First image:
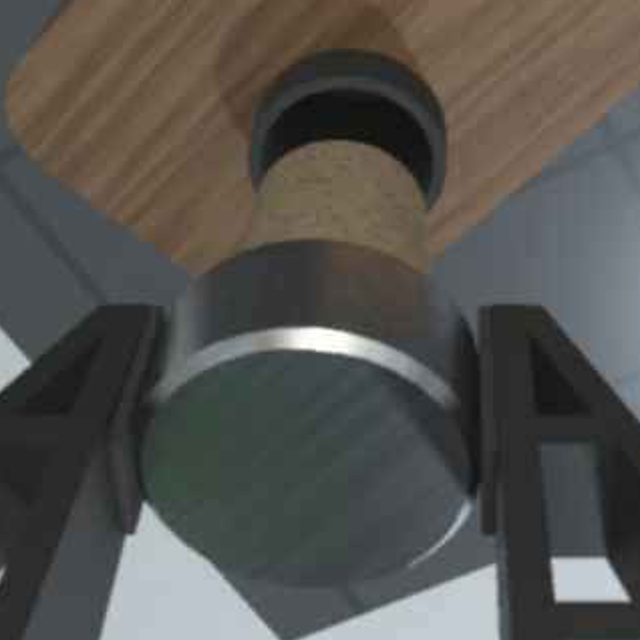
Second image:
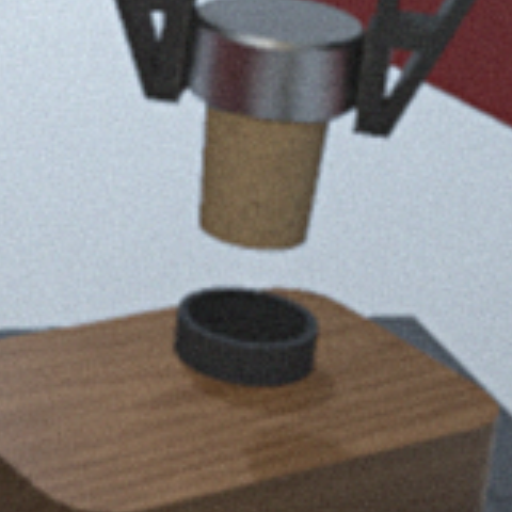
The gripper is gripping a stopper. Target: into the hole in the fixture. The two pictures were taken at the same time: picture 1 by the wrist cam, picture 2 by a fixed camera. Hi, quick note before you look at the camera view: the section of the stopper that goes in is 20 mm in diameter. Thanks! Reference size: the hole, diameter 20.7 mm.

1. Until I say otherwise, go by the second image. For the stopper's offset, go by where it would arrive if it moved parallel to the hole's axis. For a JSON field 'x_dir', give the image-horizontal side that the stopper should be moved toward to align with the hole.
right
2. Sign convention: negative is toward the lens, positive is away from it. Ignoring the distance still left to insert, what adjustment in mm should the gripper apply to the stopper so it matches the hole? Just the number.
4
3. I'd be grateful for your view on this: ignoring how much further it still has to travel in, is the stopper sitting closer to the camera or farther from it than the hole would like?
closer
